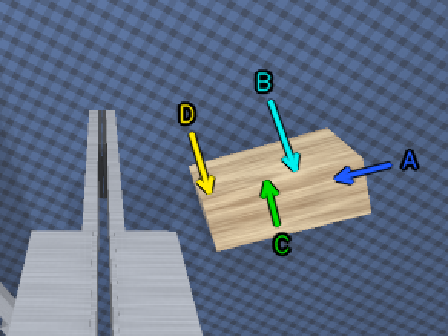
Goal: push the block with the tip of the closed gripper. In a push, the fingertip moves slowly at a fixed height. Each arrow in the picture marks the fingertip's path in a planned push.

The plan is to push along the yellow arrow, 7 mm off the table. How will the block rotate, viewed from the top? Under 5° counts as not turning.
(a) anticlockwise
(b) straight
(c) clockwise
a
